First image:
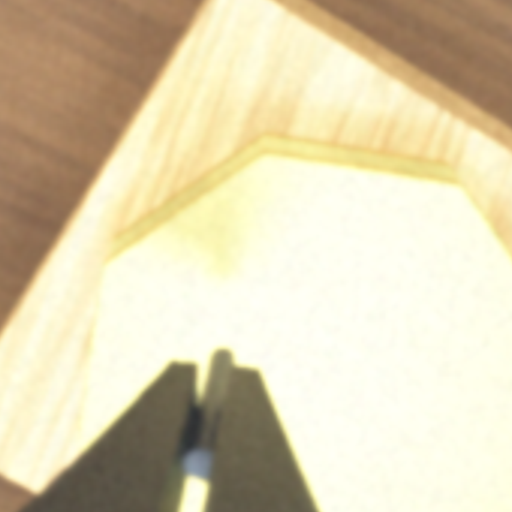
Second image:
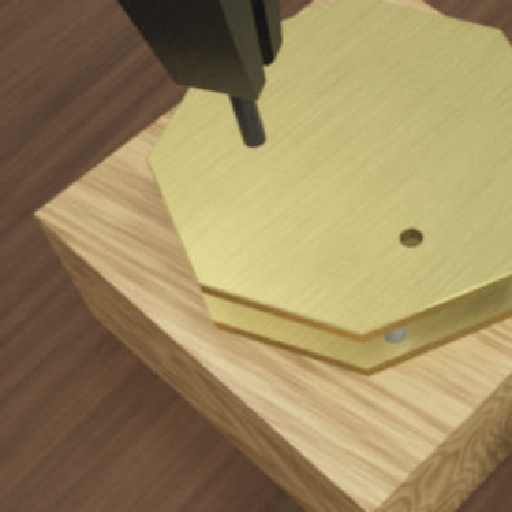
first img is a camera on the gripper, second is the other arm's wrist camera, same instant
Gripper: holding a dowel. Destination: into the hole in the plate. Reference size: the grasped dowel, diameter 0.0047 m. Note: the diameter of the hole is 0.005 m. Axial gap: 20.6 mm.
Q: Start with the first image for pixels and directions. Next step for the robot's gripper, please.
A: Swing the dowel's rear end 2 degrees right, pivoting on its leading end. Shift the dowel 1 mm left and 31 mm farther from the camera. Then push it straight in.
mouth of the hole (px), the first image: [206, 471]
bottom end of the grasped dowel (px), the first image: [222, 358]
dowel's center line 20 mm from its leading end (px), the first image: [212, 409]
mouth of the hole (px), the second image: [411, 238]
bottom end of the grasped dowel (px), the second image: [254, 138]
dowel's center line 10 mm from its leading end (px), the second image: [244, 105]
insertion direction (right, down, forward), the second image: [0.02, 0.49, 0.87]
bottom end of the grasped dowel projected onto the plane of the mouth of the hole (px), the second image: [271, 202]
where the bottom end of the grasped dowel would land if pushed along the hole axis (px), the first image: [226, 315]

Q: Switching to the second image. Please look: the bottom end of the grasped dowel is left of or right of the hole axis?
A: left
